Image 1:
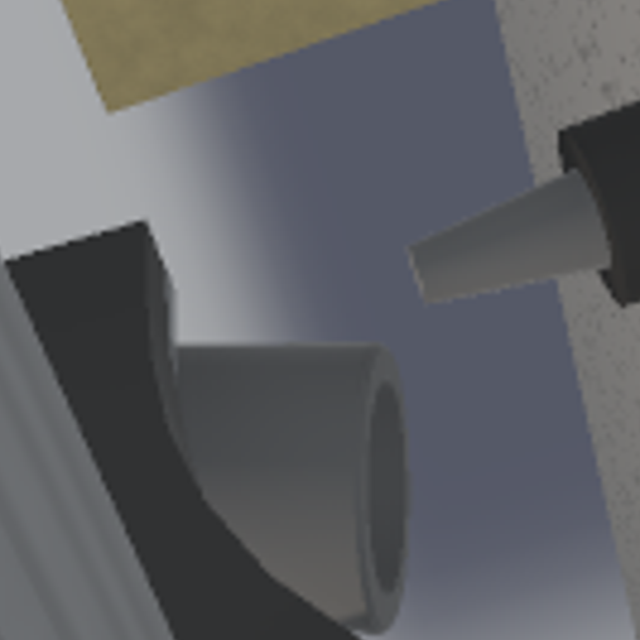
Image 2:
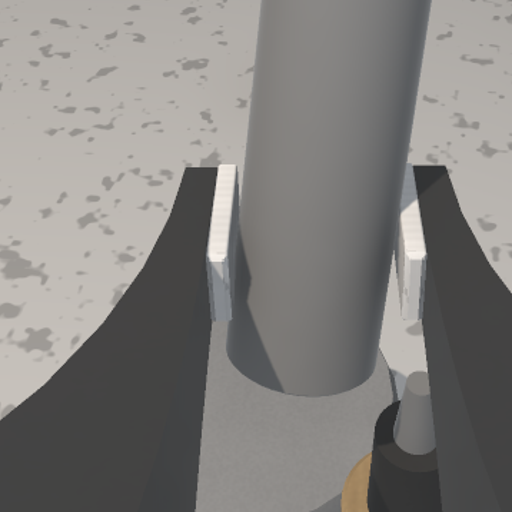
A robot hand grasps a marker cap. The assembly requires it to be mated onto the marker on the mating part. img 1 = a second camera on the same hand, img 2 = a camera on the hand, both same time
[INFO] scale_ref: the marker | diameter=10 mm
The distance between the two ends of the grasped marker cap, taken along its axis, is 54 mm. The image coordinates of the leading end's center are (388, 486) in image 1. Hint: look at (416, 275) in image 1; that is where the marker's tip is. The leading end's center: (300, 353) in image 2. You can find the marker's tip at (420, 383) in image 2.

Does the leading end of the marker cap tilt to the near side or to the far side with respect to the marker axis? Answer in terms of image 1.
near side

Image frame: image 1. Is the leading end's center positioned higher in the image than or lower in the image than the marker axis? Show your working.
Leading end at (388, 486), marker at (416, 275)
Gap along the axis ≈ 4.6 mm
Pushed straight on, it lands at (472, 459)
Its miss has a component of 192.2 px toward the bottom of the picture
Scale that way ≈ 20.19 px/mm
Offset = 192.2 / 20.19 = 9.5 mm
Answer: lower

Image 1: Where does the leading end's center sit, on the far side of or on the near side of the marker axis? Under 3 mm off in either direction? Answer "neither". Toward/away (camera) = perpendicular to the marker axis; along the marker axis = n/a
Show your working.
Image 1: leading end at (388, 486), marker at (416, 275)
Image 2: leading end at (300, 353), marker at (420, 383)
Let g be the gap along the axis, d the offset away from image 1's camera, and s the offset downward in image 1
s ≈ 9.5 mm
In image 1 it looks 4.9 mm out along the axis: 1.0 g + 0.05 d = 4.9
In image 2 it looks -12.0 mm across the axis (right is positive): -0.74 d - 0.68 s = -12.0
Solving: g = 4.5 mm, d = 7.5 mm
Answer: far side

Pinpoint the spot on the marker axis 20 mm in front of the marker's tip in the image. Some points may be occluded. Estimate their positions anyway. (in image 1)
(27, 403)

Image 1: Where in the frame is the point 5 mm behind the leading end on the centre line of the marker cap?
(294, 484)

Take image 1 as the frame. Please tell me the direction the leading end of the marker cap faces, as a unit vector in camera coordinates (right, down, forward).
[0.95, -0.03, -0.32]

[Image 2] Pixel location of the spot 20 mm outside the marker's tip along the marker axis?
(433, 243)

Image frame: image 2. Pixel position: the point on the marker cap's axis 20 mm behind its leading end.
(324, 166)

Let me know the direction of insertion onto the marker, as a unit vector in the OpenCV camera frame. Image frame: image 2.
[0.01, 0.81, 0.58]

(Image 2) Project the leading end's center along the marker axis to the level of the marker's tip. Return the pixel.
(301, 381)

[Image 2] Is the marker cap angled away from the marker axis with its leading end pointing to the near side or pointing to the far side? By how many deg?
20° to the near side

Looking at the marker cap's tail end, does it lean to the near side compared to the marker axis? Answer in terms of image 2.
no
